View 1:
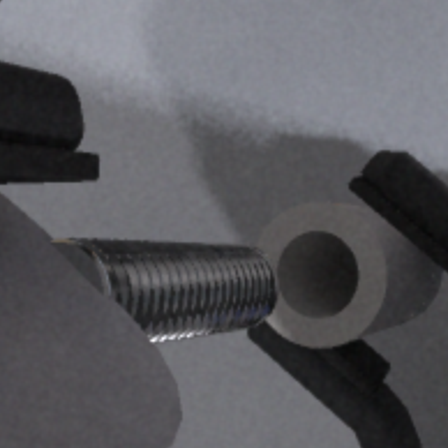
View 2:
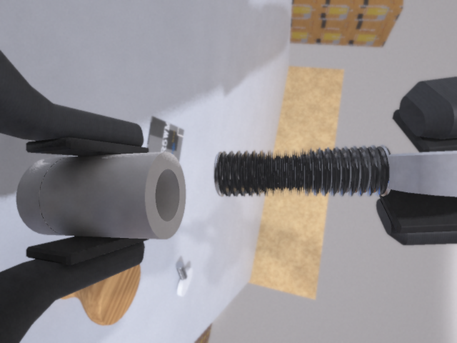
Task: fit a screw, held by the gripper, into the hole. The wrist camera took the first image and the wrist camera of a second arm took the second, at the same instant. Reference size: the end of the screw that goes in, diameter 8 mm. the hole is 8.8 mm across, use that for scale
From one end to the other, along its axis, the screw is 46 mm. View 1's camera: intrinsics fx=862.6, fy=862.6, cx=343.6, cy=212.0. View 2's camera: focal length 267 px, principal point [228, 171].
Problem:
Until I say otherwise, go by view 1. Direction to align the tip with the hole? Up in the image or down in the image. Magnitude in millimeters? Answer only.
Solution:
up, 0.4 mm

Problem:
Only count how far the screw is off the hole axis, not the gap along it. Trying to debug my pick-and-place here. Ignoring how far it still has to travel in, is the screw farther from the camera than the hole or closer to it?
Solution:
Farther

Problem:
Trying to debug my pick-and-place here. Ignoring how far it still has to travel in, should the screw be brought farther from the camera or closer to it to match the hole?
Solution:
Closer

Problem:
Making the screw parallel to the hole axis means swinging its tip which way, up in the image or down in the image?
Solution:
up

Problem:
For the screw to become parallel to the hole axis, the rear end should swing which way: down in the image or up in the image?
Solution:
down

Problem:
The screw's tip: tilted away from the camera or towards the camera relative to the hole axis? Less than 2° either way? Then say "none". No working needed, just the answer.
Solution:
none

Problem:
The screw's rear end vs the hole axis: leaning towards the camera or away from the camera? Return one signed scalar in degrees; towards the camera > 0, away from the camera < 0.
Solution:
-1

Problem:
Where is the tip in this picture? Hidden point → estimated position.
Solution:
[243, 286]

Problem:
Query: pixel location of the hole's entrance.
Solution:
[317, 274]

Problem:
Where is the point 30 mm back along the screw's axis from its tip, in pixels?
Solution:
[10, 300]

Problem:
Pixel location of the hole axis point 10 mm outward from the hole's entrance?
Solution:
[276, 279]

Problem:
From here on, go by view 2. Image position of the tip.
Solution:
[219, 174]

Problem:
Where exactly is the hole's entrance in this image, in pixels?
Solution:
[168, 195]

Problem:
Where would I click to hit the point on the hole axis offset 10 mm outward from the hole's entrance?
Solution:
[225, 194]

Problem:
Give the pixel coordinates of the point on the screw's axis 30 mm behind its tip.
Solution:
[416, 169]

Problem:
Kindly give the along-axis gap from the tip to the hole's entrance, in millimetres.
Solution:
8.3 mm

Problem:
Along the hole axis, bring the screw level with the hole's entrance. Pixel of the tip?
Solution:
[174, 175]

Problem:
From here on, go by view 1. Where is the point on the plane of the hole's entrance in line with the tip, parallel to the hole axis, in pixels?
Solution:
[279, 282]

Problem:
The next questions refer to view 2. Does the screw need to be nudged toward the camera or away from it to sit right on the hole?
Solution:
Toward it

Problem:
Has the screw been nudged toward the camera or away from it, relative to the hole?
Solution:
Away from it

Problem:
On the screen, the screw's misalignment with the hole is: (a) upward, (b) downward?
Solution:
(a) upward

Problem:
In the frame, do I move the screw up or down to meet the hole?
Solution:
down
